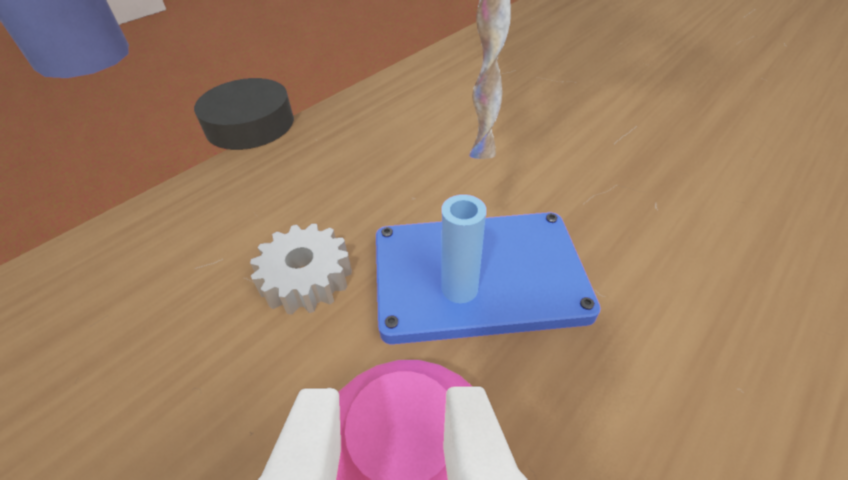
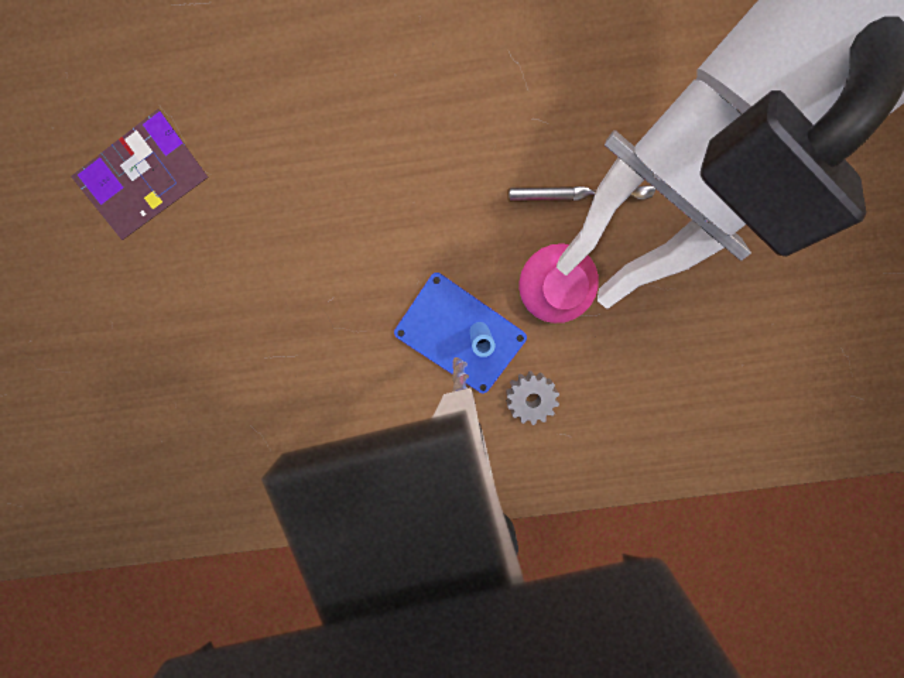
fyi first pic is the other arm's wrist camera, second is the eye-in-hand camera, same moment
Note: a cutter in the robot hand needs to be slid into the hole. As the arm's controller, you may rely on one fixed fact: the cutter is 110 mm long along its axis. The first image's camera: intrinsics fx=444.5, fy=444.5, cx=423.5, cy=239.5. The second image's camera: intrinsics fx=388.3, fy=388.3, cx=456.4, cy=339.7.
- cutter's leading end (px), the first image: (482, 155)
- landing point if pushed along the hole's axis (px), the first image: (480, 178)
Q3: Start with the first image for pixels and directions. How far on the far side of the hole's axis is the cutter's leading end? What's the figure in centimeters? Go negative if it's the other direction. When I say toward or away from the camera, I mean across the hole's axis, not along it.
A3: 1.75
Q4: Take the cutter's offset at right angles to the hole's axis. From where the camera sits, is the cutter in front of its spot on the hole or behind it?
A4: behind
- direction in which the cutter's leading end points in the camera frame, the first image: [0.03, 0.68, 0.74]
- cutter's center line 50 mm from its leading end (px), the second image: (461, 389)
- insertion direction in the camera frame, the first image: [0.03, 0.68, 0.73]
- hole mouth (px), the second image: (483, 345)
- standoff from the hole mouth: 1.09 cm
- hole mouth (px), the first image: (463, 209)
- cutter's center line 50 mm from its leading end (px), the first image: (493, 8)
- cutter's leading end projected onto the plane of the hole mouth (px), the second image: (459, 357)
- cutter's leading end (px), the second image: (459, 362)
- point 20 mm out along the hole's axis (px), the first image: (466, 163)
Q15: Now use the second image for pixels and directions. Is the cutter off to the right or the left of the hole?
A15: It's off to the left.
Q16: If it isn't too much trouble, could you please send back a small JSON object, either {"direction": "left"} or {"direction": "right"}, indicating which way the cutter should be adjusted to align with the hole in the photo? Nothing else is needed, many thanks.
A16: {"direction": "right"}
